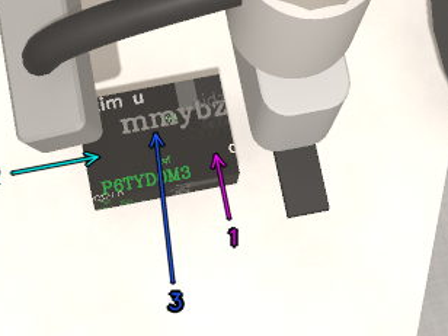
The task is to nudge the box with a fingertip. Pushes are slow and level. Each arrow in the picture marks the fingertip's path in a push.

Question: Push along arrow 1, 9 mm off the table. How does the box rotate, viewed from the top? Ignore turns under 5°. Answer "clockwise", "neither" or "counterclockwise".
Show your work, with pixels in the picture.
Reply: The push goes from (229, 218) to (216, 155).
In the picture, it goes mostly up.
The center of mass is at (156, 143).
The push's line passes right of the center of mass.
Pushing up, right of the center of mass, turns it counterclockwise.
Answer: counterclockwise
